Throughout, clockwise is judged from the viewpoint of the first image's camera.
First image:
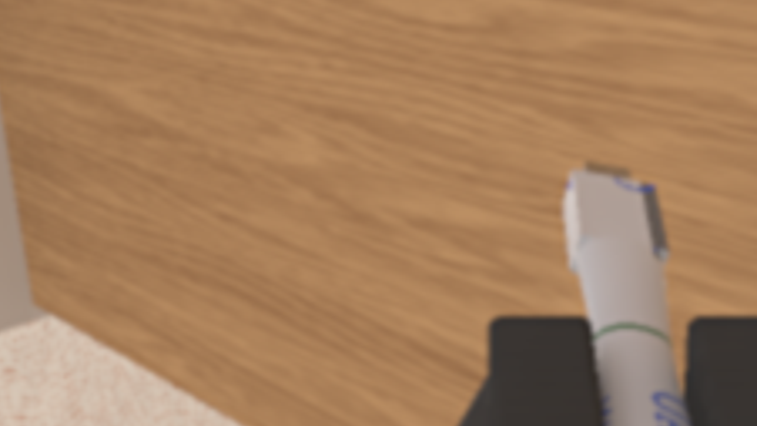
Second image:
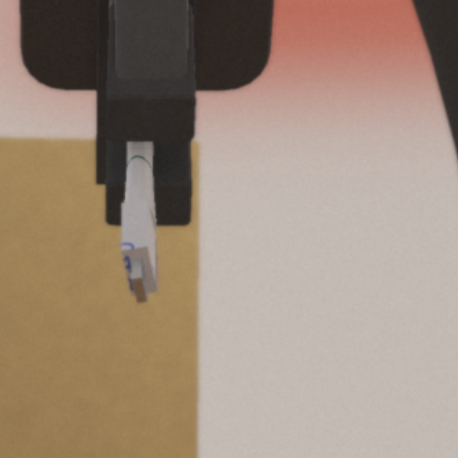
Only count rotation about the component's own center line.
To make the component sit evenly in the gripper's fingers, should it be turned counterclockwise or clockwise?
Counterclockwise
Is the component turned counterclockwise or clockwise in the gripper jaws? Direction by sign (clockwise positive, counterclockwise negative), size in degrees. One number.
11.7
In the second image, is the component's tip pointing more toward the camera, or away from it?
Toward
